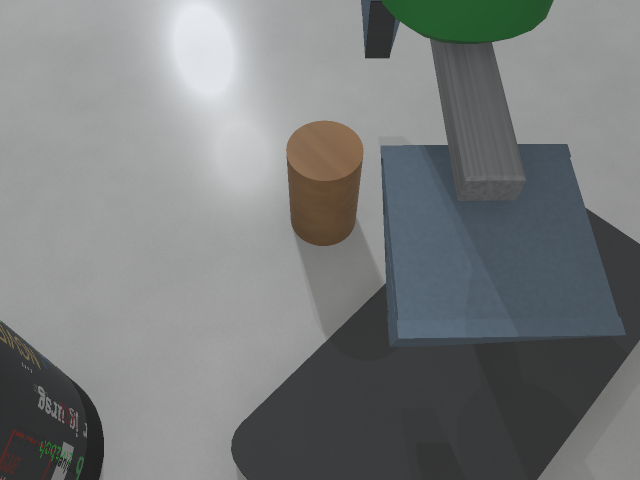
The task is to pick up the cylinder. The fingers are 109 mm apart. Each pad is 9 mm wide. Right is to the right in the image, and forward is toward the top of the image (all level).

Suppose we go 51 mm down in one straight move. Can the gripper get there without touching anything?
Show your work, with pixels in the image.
Path of the gripper's tip: [388, 174] to [374, 249]
Height above the table: 26 mm to -24 mm
After 18 mm, a finger hits the phone at [382, 351].
Answer: No.
